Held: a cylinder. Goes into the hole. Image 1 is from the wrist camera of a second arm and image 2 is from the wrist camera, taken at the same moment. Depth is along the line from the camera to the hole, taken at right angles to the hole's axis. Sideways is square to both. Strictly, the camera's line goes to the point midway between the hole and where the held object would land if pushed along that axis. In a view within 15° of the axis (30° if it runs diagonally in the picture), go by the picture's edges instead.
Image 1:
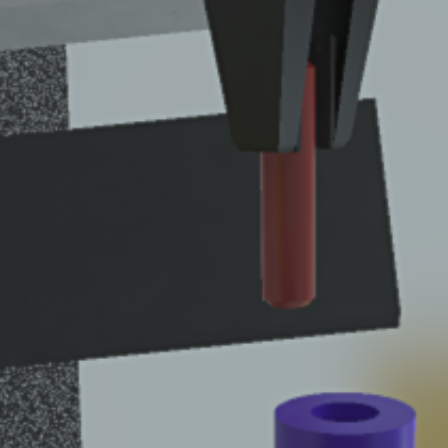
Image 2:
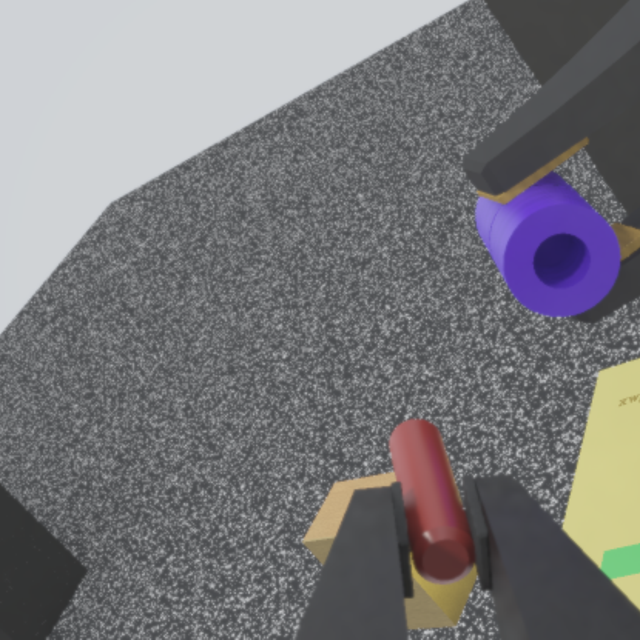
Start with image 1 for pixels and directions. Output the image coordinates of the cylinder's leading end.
(288, 303)
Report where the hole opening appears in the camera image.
(345, 411)
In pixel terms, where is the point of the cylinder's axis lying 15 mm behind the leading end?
(287, 204)
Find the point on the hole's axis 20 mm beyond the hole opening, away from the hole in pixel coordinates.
(347, 252)
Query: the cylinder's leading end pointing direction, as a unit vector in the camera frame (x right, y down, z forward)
[-0.01, 0.97, 0.26]
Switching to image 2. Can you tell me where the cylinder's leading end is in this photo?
(415, 440)
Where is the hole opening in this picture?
(561, 261)
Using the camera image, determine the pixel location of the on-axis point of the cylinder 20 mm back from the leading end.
(430, 501)
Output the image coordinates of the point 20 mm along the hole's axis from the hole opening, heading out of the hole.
(592, 301)
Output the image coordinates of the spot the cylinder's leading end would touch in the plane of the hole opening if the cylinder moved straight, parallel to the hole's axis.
(411, 422)
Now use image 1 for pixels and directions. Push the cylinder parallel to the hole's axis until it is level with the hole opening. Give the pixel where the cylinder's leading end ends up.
(288, 347)
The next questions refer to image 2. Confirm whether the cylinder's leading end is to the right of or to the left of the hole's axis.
left
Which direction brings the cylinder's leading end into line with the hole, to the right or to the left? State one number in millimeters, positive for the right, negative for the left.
30.4
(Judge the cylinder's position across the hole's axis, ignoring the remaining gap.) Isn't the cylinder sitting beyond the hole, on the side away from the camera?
Yes
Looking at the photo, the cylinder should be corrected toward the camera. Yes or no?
Yes
